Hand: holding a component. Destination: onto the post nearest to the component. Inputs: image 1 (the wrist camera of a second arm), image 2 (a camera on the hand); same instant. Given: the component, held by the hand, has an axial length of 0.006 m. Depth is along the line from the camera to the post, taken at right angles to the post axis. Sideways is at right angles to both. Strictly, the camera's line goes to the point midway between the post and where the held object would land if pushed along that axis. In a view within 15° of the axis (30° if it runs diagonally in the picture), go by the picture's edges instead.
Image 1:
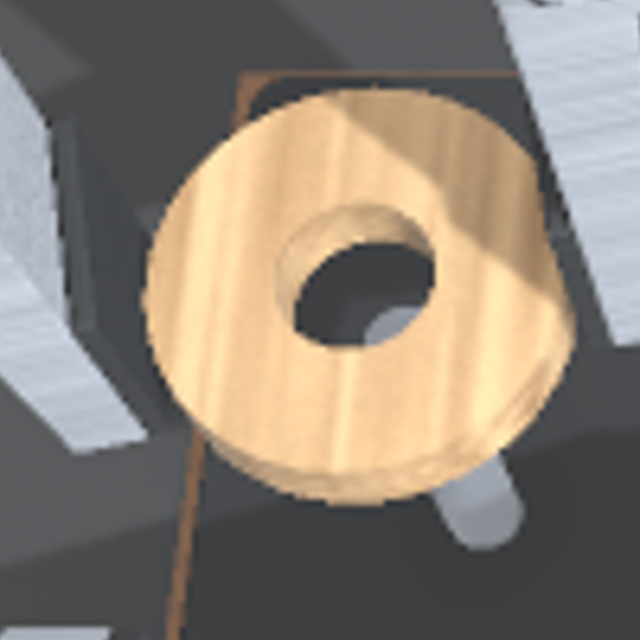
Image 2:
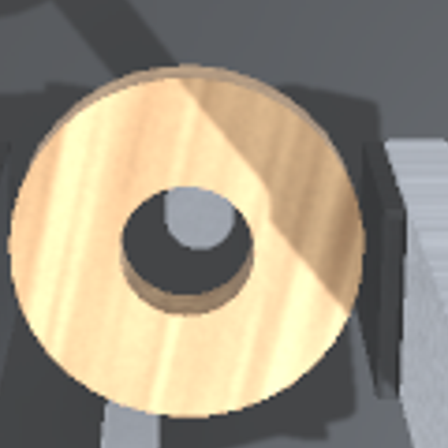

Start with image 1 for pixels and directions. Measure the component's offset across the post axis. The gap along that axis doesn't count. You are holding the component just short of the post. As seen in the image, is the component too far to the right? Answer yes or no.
No
